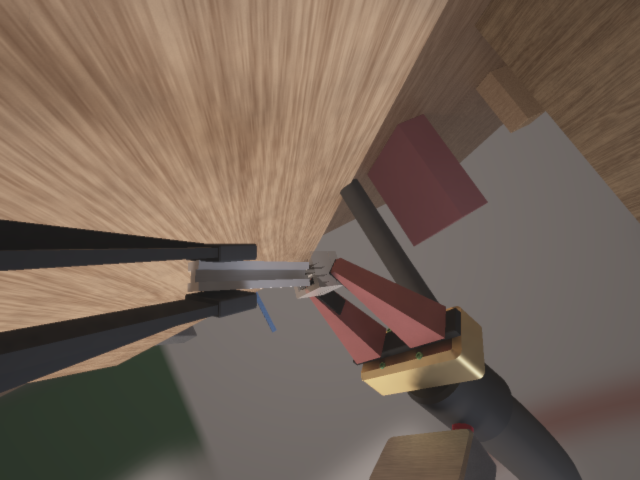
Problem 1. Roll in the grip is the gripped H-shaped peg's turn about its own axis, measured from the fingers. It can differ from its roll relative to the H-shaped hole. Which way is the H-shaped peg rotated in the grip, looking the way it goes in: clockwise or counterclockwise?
counterclockwise
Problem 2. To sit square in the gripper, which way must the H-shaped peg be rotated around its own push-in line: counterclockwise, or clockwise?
It must be rotated clockwise, by 9 degrees.
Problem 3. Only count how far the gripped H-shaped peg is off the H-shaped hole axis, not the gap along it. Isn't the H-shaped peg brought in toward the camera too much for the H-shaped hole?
Yes
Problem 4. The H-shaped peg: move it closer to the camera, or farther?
Farther
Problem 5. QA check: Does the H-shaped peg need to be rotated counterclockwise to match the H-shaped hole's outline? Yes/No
Yes
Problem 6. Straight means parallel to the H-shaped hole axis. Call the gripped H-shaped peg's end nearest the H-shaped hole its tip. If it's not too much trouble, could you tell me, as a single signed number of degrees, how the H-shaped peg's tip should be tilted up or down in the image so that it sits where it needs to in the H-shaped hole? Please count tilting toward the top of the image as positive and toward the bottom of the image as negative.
+3°
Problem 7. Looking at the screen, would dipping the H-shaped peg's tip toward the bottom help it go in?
No
